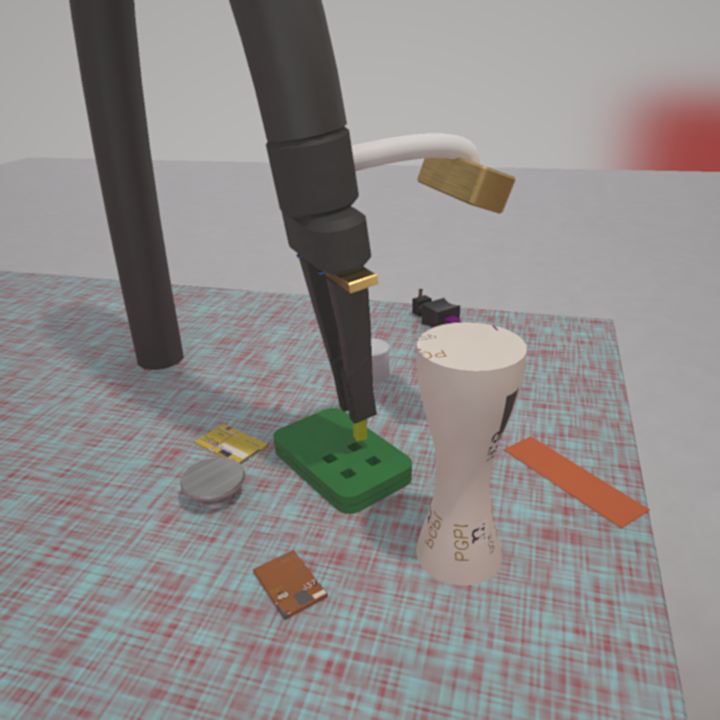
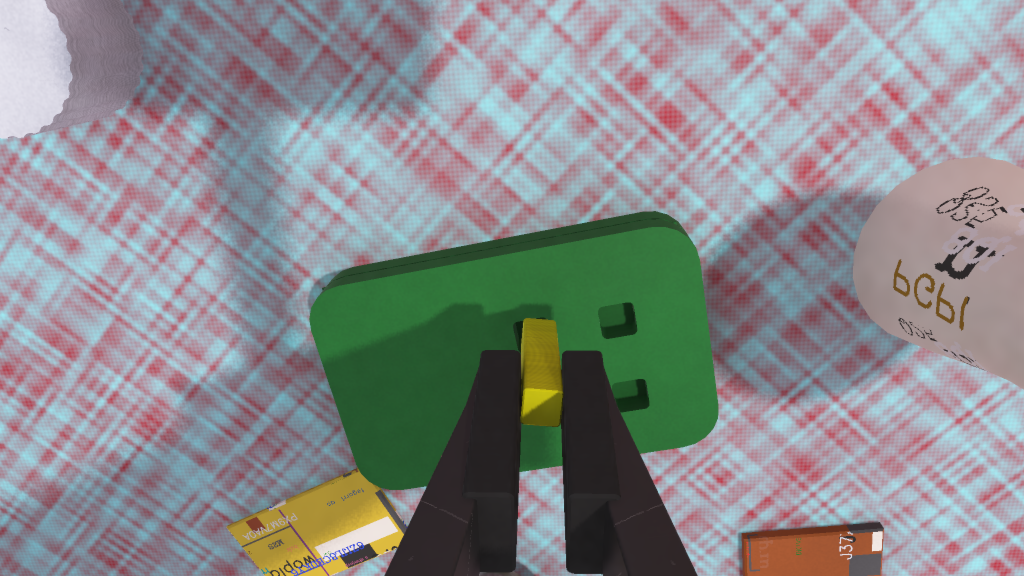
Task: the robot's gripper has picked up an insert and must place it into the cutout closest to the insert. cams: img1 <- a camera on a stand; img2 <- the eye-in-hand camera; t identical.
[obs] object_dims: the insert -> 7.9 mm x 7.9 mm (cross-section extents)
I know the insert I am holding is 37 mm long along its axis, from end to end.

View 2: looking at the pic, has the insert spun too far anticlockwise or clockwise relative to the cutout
clockwise
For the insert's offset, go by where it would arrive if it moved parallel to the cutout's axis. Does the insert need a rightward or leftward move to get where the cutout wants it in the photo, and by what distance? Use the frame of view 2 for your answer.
Leftward, 1 mm
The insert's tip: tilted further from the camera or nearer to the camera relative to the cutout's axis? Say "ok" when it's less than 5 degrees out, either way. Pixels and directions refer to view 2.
ok
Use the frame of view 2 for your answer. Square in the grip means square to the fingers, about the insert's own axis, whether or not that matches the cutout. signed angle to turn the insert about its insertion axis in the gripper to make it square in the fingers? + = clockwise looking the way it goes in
-5°
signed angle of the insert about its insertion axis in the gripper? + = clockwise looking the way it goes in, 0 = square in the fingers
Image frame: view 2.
+5°
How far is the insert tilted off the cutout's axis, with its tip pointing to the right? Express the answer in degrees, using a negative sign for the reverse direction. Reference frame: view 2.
-2
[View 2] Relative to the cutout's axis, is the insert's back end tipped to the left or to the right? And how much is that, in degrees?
2 degrees right
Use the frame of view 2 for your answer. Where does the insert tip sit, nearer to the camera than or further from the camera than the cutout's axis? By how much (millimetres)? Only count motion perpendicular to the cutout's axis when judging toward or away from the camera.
4 mm nearer
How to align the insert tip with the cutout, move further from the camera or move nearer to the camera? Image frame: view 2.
further
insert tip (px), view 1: (360, 437)
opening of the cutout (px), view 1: (354, 446)
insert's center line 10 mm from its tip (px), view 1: (360, 426)
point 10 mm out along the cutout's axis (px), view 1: (354, 435)
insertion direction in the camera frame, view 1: [0.03, 0.88, 0.46]
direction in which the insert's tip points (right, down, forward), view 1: [-0.01, 0.88, 0.48]
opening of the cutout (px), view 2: (532, 335)
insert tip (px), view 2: (538, 333)
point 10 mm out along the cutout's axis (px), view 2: (532, 352)
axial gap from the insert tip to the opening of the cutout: 8 mm
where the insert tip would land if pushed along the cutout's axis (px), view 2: (538, 321)
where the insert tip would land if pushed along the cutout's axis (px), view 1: (360, 446)
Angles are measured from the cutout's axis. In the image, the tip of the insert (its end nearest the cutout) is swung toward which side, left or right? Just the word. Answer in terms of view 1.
left
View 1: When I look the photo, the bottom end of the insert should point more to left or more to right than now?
right
